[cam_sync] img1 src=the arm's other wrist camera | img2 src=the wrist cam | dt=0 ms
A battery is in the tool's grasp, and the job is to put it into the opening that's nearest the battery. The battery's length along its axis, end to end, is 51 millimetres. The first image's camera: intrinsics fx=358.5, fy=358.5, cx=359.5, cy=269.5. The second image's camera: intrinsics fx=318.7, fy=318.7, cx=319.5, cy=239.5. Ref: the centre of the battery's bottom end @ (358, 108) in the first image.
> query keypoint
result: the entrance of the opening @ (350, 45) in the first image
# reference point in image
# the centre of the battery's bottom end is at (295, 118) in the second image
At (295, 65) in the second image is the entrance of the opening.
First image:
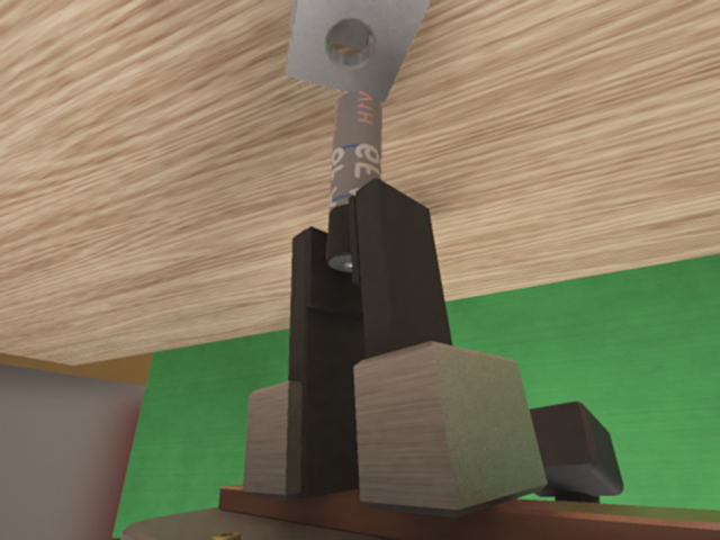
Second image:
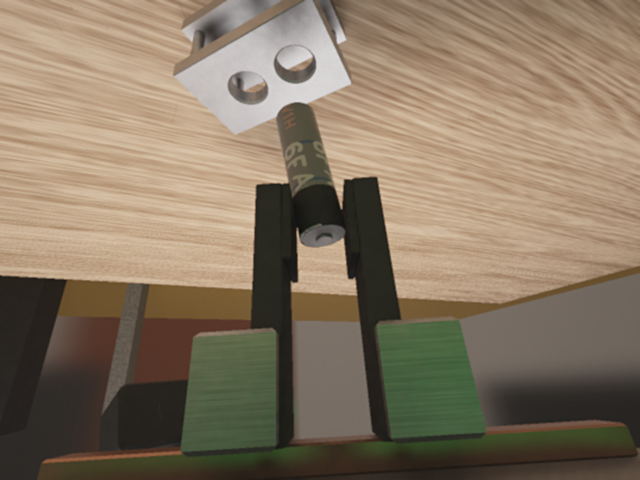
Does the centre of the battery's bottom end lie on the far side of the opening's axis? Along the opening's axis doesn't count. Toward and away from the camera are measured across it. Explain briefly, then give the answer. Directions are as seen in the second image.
The second image: tip at (295, 118), opening at (295, 65)
The first image: tip at (358, 108), opening at (350, 45)
Let g be the gap along the axis, d the offset away from the second image's camera, and s the offset to the right in the second image
s ≈ -0.6 mm
In the second image it looks 16.7 mm out along the axis: 0.6 g + 0.8 d = 16.7
In the first image it looks 16.2 mm out along the axis: 0.52 g - 0.64 d + 0.57 s = 16.2
Solving: g = 29.9 mm, d = -1.6 mm
=> No

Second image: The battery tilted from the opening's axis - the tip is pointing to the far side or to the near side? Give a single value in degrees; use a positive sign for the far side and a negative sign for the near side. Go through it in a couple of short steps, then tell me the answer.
Tip at (295, 118)
50 mm back along its center line: (323, 236)
If it were straight, that would be at (300, 243)
The difference has a component of 4.1 px to the near side
At about 1.4 px/mm, that's 4.1 / 1.4 = 2.9 mm
Its tail end leans asin(2.9 / 50) = 3° that way, so its tip points to the far side
=> 3
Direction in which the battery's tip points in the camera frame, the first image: [0.02, -0.95, 0.32]
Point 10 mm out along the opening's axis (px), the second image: (295, 82)
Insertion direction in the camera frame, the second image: [-0.06, -0.91, 0.41]
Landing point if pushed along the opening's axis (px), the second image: (293, 61)
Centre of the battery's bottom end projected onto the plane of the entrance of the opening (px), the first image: (355, 47)
